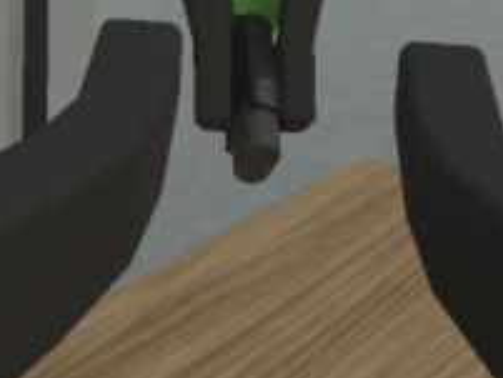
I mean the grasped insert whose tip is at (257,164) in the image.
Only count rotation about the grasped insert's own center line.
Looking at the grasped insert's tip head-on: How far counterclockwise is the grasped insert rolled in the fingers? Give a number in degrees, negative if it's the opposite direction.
-21.2

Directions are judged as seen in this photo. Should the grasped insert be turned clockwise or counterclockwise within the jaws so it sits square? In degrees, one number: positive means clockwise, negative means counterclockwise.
-21.2

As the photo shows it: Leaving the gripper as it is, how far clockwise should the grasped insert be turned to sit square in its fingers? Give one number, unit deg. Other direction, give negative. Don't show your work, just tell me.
-21.2
